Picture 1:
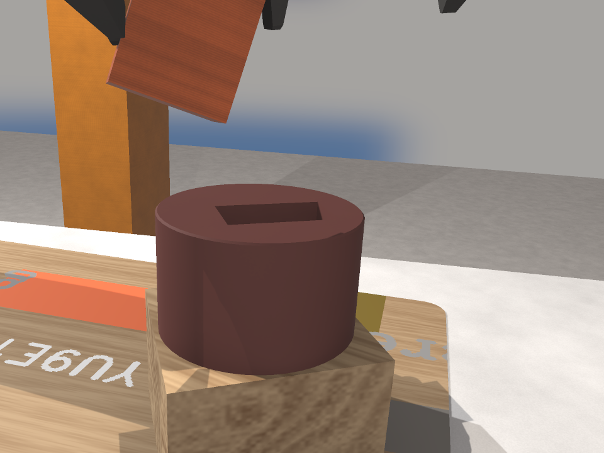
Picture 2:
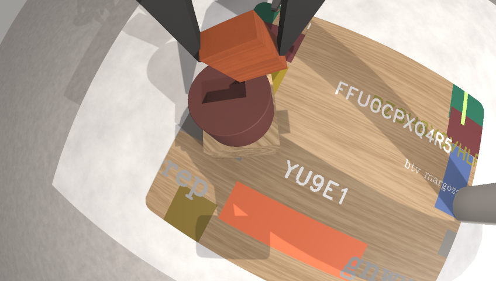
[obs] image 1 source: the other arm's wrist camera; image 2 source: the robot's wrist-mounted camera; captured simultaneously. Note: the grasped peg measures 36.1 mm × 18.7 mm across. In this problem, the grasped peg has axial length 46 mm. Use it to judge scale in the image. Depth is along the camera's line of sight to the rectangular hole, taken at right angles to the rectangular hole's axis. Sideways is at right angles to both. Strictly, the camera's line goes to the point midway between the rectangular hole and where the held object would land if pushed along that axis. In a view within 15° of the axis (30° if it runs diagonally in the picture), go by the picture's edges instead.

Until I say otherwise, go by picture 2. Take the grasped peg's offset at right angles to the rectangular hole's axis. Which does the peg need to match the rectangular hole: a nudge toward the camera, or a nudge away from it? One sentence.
It needs a nudge away from the camera.
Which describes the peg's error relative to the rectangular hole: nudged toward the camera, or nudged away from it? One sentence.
It's nudged toward the camera.
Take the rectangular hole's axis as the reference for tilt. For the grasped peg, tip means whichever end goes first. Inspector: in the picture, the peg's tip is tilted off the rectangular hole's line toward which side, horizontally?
Right
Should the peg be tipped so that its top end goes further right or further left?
right
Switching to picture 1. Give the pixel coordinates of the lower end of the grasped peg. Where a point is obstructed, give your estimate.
(165, 103)
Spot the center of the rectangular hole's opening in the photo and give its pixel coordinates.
(276, 212)
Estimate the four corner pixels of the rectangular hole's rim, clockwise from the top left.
(214, 206), (317, 201), (340, 219), (227, 225)
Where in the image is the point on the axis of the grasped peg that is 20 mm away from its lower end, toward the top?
(184, 41)
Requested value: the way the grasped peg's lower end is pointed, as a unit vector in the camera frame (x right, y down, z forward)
[-0.32, 0.94, 0.09]
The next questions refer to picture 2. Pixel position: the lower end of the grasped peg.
(261, 63)
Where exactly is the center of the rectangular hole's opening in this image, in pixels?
(222, 88)
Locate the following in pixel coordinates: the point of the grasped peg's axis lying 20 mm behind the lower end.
(247, 52)
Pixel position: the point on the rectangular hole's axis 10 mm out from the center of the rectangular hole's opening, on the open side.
(219, 83)
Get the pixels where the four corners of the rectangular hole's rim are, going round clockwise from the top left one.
(201, 81), (244, 74), (246, 97), (201, 103)
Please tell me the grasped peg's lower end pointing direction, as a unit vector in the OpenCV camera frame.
[0.46, 0.06, 0.89]
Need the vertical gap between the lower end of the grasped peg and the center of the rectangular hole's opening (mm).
36.5
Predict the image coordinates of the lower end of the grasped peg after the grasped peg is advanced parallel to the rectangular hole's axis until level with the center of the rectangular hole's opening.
(266, 85)
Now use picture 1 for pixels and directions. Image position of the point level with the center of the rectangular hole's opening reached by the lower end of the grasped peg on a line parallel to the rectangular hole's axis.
(167, 214)
